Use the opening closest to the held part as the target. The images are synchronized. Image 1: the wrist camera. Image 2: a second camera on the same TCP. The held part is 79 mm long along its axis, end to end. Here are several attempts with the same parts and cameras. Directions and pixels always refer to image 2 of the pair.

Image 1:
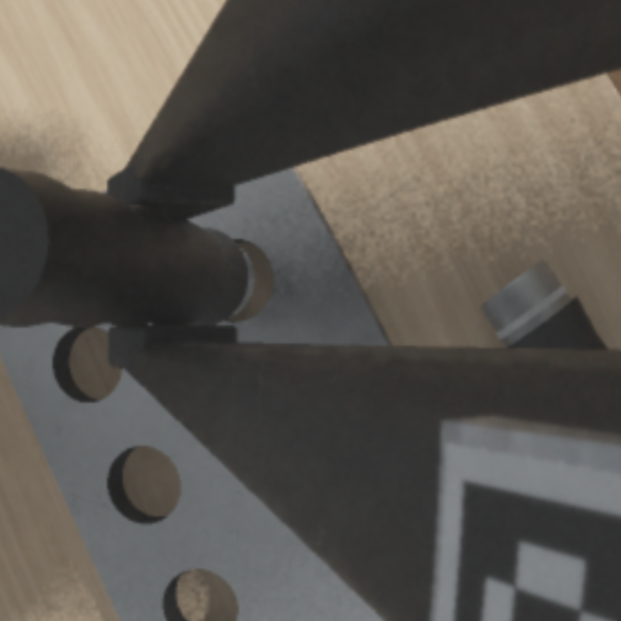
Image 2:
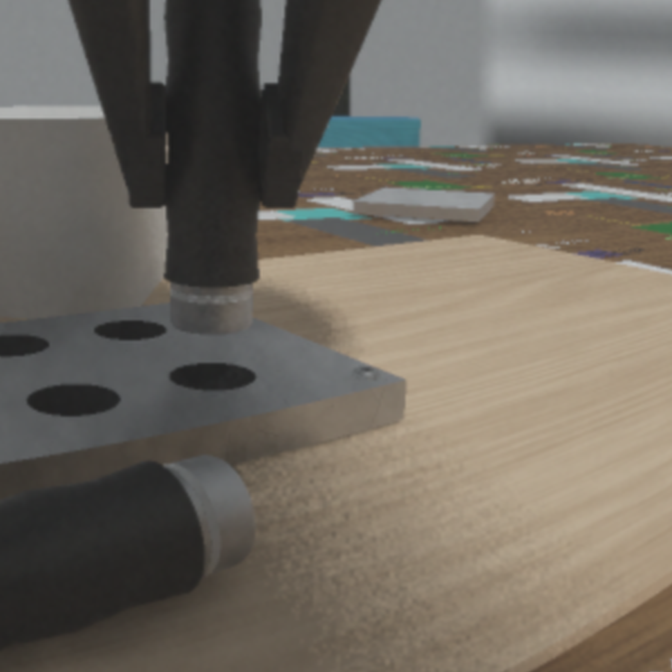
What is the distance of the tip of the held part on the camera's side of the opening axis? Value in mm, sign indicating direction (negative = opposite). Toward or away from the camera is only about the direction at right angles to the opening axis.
-0.3
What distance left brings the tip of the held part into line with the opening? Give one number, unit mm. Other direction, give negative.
-0.3
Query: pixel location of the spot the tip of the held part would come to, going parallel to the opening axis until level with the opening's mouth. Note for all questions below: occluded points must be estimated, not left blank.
(210, 375)

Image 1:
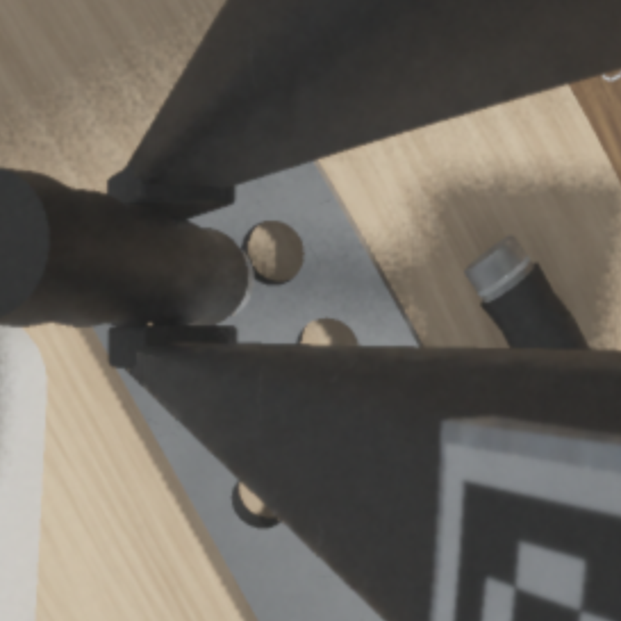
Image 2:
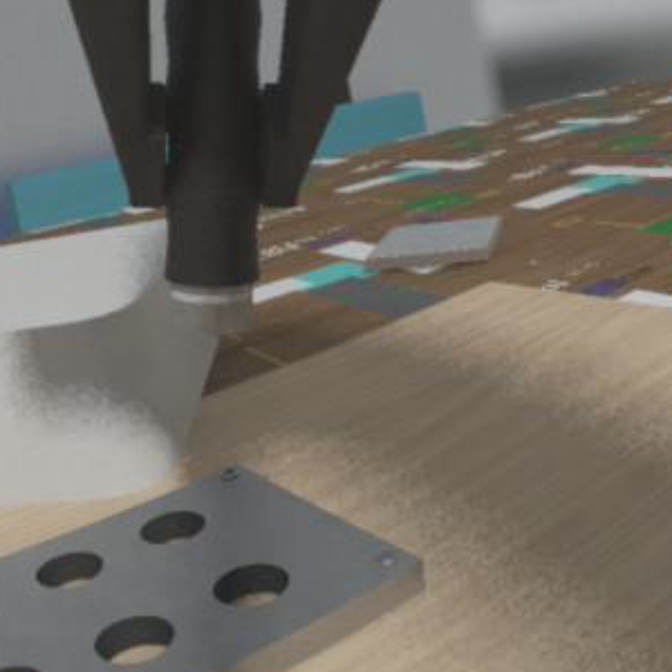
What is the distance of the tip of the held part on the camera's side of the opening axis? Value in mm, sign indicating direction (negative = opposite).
3.6
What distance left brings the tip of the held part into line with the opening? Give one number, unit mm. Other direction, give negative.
2.2
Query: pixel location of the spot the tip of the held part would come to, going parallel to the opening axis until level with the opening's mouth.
(263, 591)

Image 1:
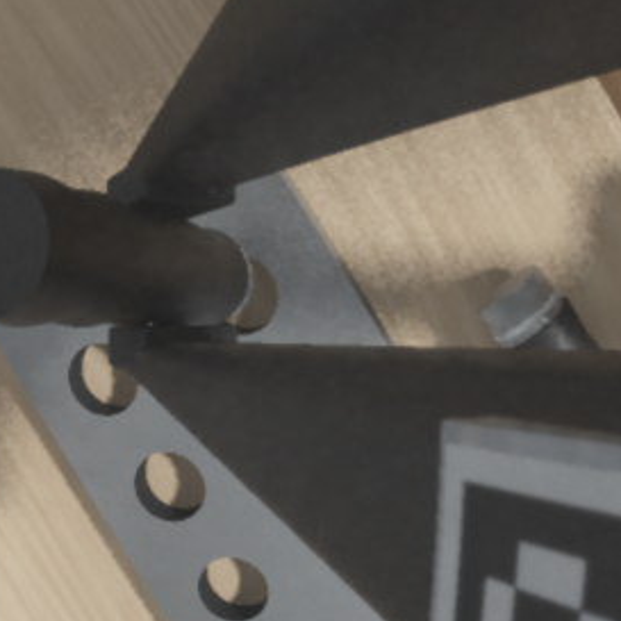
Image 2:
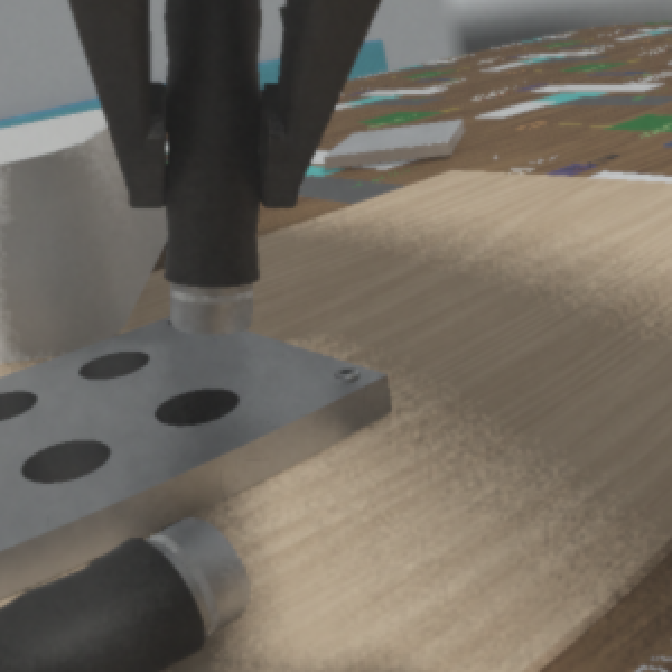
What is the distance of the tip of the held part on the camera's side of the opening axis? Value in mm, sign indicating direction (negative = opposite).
-0.2
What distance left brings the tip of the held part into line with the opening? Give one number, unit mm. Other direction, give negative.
5.7
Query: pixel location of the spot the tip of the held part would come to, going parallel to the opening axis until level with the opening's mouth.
(226, 400)

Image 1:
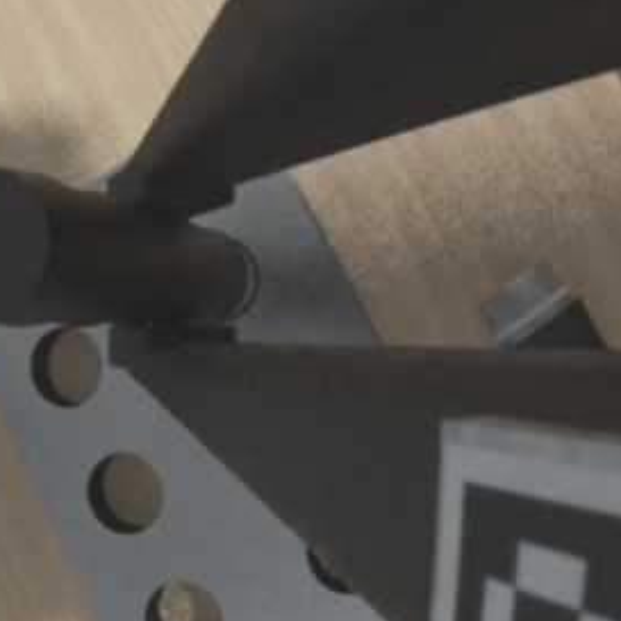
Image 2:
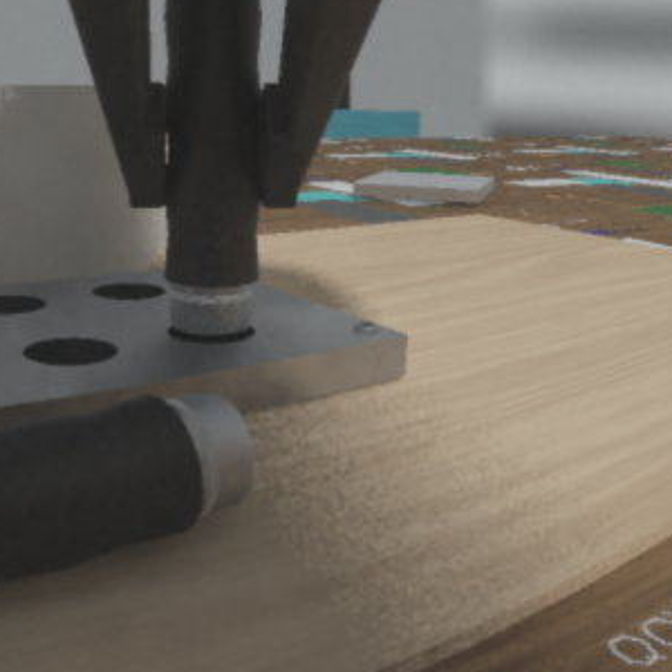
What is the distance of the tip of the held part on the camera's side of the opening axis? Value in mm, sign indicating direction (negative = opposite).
0.0
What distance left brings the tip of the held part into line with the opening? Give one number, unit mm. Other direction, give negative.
0.0
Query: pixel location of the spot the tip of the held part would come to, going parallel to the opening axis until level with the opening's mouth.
(211, 330)
